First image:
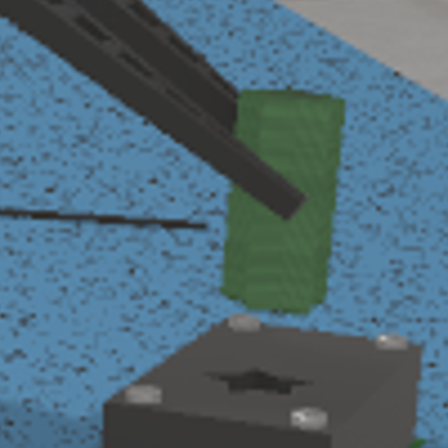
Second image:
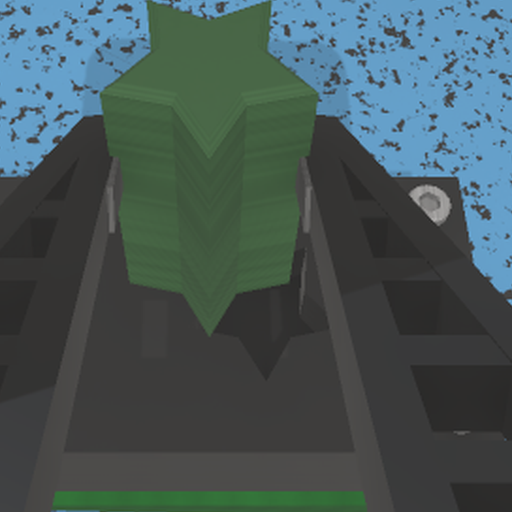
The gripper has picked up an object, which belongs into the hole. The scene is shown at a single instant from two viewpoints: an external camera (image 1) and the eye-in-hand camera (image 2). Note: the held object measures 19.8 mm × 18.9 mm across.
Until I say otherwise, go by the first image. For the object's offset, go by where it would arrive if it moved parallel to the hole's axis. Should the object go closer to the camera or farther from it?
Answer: Closer
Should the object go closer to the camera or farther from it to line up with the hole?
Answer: Closer
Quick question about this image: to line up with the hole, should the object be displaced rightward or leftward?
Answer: It should be displaced leftward.
